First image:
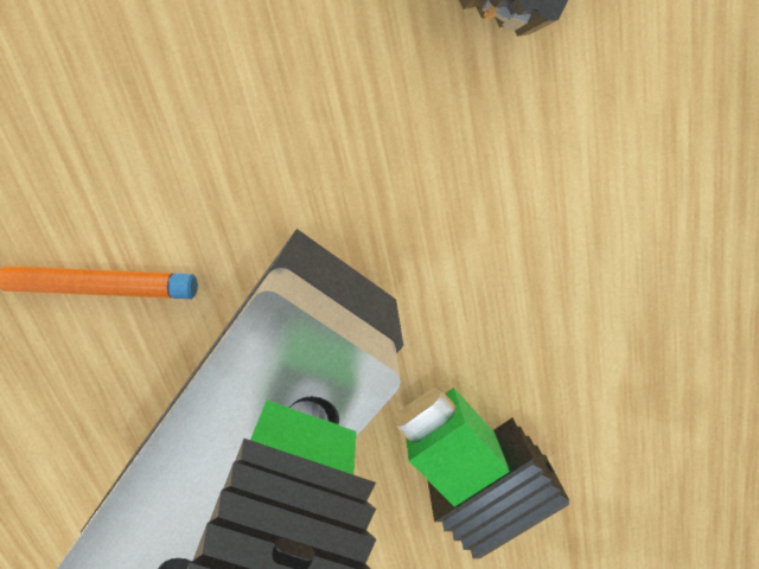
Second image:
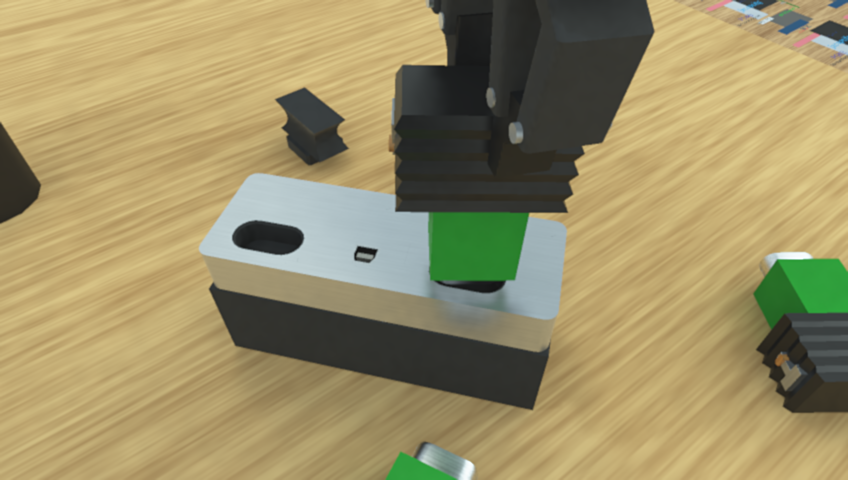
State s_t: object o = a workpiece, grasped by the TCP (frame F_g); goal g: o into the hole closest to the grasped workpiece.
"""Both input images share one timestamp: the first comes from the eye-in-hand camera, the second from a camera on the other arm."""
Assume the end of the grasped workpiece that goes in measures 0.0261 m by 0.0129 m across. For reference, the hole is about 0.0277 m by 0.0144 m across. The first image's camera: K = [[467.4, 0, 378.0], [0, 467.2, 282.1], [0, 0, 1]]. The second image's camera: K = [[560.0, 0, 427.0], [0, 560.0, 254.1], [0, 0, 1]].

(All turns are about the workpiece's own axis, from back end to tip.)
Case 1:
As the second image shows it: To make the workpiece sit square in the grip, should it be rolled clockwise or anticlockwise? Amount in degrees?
14 deg anticlockwise
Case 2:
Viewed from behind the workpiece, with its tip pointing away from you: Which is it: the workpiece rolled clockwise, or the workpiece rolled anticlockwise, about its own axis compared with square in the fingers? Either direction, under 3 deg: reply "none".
clockwise
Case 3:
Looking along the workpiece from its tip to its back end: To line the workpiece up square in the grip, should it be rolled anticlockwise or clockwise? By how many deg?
14 deg clockwise
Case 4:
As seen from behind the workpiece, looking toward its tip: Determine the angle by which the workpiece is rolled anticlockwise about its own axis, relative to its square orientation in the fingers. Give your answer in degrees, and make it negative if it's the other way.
-14
